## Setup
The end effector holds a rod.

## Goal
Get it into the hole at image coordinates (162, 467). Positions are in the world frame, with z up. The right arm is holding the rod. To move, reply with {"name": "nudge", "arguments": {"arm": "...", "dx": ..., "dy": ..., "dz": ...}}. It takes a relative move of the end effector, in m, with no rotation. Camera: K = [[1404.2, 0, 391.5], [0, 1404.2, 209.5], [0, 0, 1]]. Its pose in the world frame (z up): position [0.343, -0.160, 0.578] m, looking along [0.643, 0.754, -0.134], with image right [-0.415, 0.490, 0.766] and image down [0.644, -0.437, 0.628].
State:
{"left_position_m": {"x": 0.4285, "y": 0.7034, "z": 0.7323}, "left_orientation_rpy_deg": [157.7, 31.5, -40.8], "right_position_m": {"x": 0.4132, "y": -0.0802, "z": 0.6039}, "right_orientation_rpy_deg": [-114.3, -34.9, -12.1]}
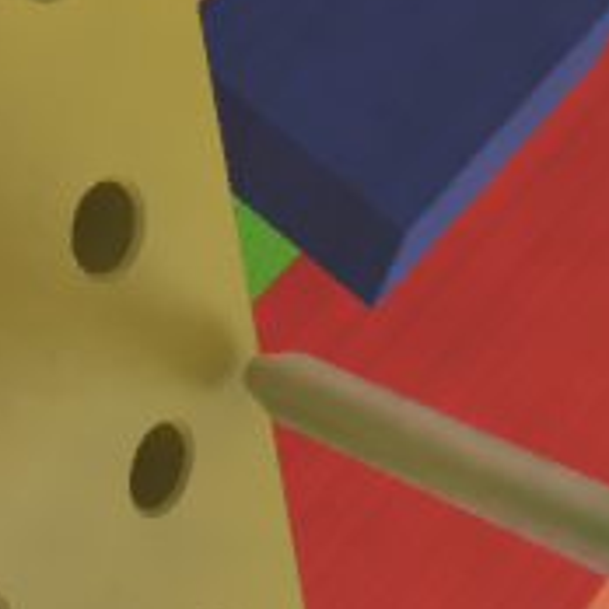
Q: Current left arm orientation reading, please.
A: [157.7, 31.5, -40.8]

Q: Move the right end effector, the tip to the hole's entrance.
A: {"name": "nudge", "arguments": {"arm": "right", "dx": 0.0035, "dy": -0.0107, "dz": 0.0001}}

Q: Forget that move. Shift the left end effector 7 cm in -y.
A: {"name": "nudge", "arguments": {"arm": "left", "dx": 0.0000, "dy": -0.0700, "dz": 0.0000}}
